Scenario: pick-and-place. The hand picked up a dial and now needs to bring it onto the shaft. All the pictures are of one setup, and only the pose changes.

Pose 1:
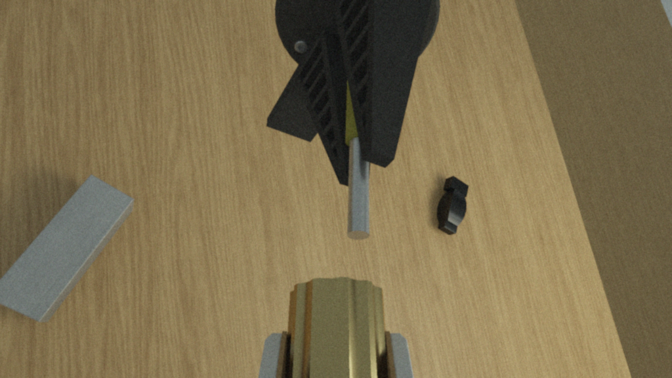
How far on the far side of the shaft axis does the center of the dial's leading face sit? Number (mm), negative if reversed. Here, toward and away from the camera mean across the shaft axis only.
0.0
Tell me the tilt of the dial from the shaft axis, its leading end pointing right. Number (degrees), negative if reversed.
-2
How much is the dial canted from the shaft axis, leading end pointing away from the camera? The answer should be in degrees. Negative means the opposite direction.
2
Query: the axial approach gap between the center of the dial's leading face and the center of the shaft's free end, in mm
13.5 mm

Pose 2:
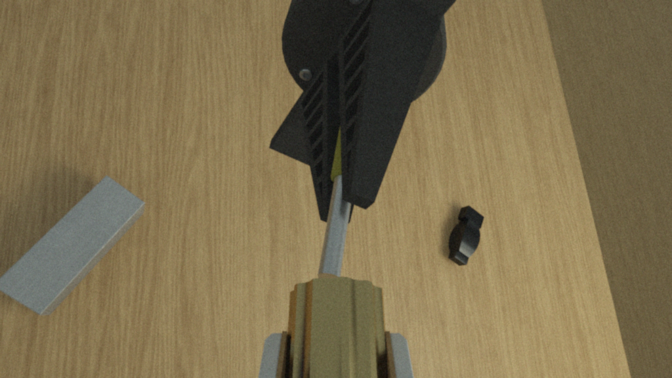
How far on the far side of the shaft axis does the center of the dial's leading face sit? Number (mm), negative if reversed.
-2.9
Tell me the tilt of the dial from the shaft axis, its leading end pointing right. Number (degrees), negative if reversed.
-8
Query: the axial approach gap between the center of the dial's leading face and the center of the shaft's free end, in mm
4.2 mm

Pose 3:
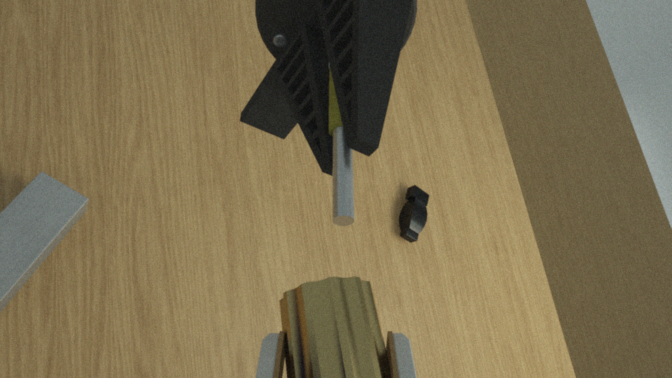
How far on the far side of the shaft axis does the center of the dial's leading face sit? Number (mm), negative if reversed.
2.0
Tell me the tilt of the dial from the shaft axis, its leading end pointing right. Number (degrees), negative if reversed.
-10
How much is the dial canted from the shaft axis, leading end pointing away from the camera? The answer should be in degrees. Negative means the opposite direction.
-1
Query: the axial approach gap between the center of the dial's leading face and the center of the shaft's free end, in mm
16.3 mm

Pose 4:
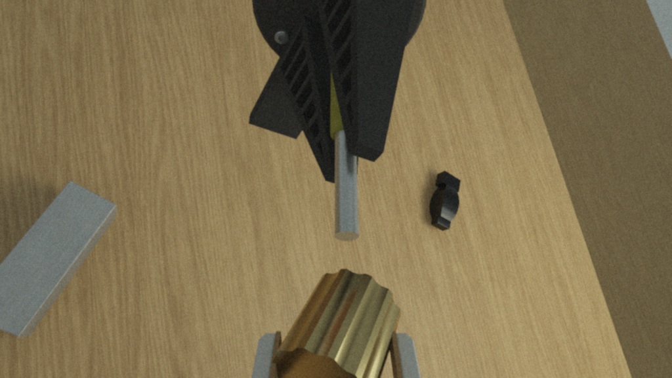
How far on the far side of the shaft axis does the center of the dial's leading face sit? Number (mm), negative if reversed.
10.9
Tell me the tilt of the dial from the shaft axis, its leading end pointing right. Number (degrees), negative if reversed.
21
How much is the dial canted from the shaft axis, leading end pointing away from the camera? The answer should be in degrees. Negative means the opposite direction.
28
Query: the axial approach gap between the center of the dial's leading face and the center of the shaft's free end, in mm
11.3 mm

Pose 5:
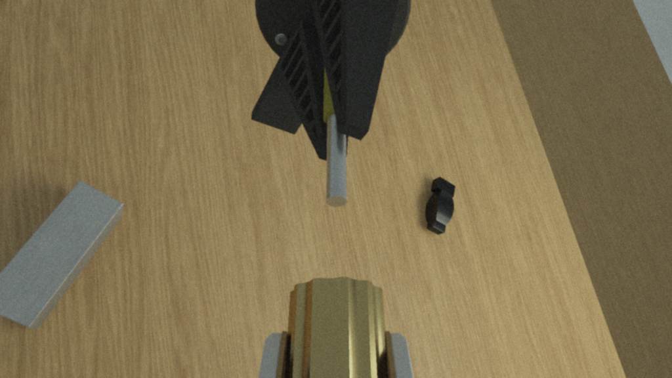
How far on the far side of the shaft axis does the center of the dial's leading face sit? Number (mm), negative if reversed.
0.0
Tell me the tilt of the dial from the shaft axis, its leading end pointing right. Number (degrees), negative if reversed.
0
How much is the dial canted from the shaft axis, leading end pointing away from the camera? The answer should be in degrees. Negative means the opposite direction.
0
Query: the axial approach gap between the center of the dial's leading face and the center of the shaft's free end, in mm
22.6 mm

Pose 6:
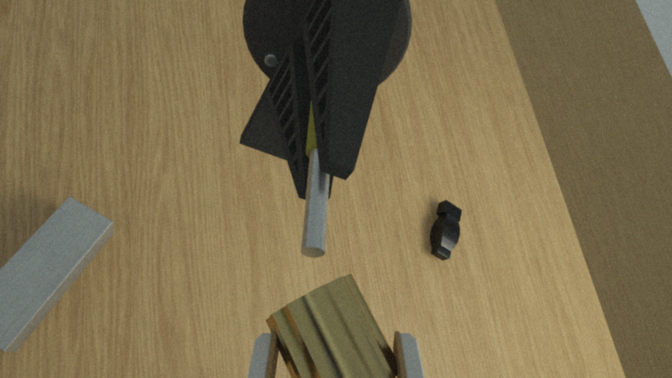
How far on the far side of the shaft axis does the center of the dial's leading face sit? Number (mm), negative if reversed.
4.1
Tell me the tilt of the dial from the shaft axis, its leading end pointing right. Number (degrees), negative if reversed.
-31
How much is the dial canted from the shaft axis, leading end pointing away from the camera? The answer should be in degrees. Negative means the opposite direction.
-14
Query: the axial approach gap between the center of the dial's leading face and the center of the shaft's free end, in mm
8.1 mm

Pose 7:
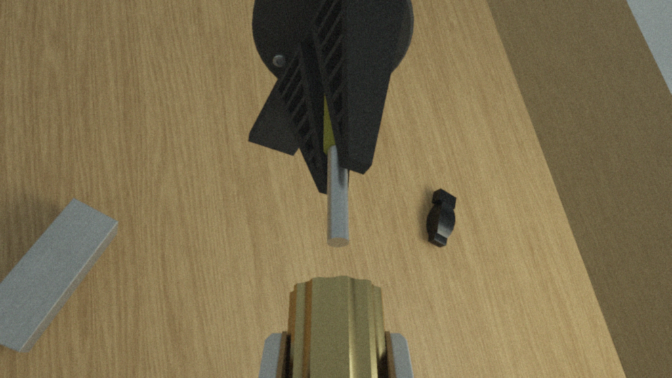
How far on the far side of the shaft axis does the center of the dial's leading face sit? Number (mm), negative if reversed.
1.0
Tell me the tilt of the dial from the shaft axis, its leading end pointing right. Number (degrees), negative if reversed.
0
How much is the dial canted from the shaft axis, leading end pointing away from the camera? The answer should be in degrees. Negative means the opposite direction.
1
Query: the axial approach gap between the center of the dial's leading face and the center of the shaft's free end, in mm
11.5 mm

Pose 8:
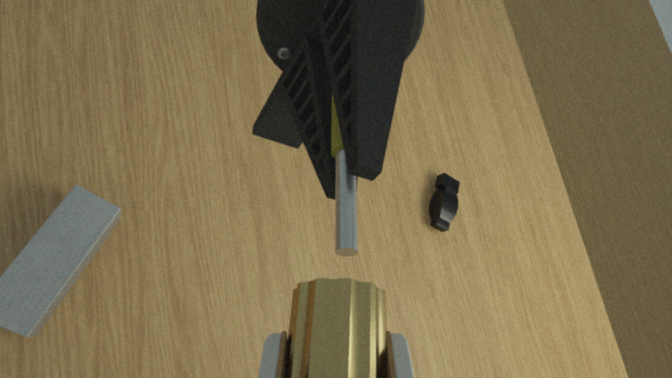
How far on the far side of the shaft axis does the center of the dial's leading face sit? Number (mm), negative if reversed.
0.1
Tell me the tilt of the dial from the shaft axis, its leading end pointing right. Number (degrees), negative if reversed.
3
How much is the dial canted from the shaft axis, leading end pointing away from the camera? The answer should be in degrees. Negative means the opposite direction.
1
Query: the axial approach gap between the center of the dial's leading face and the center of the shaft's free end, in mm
9.0 mm
